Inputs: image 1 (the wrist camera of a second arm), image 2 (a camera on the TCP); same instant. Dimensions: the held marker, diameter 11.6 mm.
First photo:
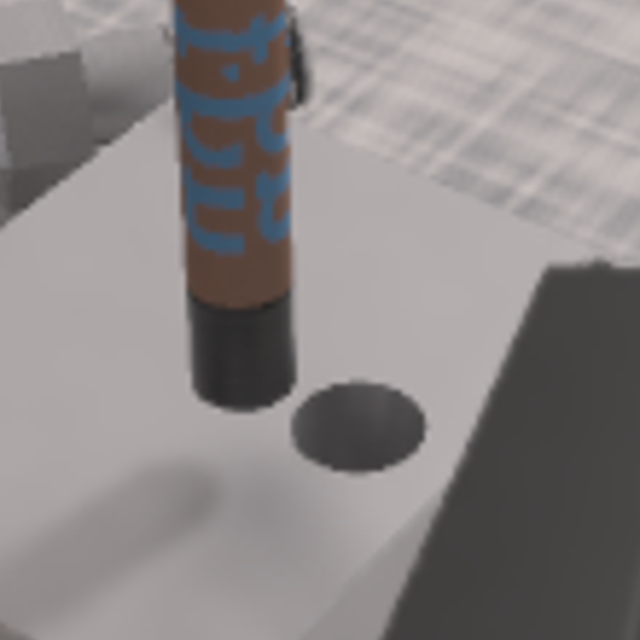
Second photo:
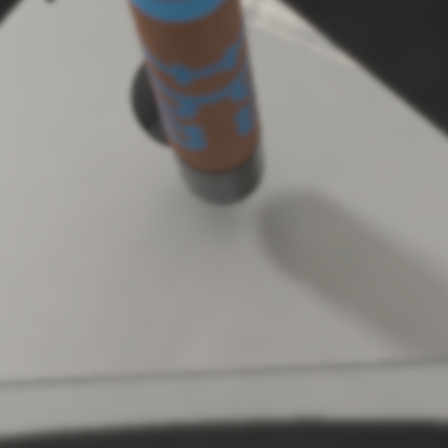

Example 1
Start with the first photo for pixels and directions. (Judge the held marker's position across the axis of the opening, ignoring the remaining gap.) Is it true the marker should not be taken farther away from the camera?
No

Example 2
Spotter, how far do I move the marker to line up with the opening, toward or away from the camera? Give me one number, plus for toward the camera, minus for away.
-1.6 mm

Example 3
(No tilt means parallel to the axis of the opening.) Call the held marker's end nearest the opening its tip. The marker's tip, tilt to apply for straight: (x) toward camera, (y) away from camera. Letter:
y

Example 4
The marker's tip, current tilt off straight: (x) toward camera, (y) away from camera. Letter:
x

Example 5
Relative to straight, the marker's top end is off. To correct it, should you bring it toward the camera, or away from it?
toward

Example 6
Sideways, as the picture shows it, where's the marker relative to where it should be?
Too far left
